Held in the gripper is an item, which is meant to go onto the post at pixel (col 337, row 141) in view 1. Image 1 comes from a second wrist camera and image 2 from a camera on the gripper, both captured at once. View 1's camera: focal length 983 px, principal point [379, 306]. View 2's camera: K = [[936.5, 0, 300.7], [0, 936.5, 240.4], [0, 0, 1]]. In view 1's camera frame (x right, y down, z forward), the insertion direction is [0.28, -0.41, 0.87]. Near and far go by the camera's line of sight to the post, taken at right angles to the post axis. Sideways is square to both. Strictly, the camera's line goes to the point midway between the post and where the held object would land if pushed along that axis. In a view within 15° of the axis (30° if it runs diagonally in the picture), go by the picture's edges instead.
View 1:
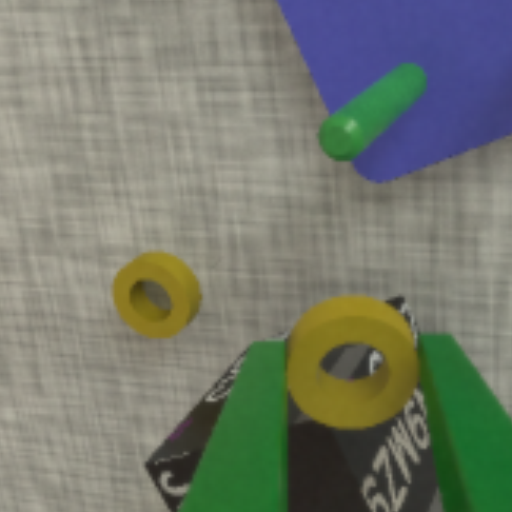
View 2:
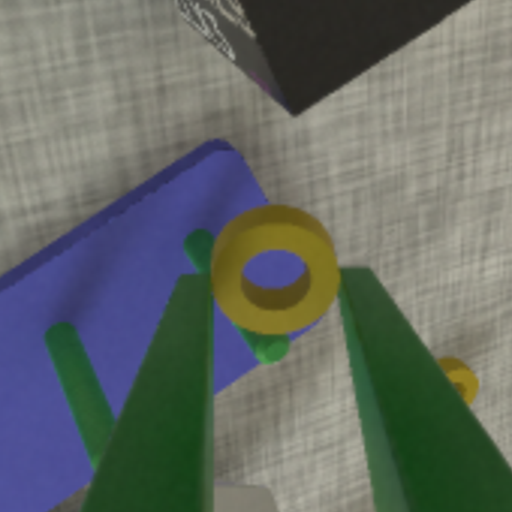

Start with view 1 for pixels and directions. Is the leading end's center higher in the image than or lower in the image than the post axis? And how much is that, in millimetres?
25 mm lower

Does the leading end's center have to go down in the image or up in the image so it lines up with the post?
up

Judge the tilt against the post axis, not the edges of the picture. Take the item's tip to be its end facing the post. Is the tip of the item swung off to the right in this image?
No.

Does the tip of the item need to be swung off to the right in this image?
Yes.

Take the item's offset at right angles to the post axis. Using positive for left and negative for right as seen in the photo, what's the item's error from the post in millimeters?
-5 mm
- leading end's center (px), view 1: [350, 350]
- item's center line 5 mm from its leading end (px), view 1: [353, 370]
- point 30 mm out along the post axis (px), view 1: [247, 216]
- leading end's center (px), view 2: [273, 258]
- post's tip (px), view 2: [276, 352]
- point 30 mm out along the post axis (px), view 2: [365, 477]
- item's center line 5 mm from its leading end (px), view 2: [275, 277]
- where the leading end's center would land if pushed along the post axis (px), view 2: [244, 223]
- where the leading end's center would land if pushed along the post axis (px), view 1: [373, 317]
